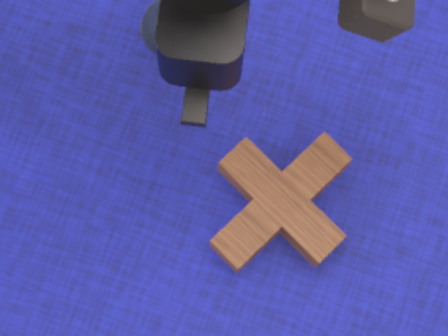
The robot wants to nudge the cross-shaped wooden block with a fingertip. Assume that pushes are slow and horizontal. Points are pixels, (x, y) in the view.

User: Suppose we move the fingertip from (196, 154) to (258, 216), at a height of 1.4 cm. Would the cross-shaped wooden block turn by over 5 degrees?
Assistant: Yes.
